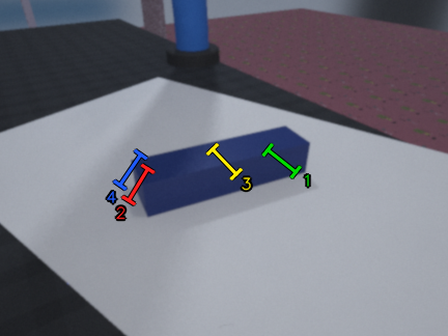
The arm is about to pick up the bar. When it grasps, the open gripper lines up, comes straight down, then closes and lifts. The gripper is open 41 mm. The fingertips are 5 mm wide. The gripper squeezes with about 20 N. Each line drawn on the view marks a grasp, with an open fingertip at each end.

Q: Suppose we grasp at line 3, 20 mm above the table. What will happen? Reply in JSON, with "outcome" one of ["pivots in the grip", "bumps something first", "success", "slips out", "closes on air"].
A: {"outcome": "success"}
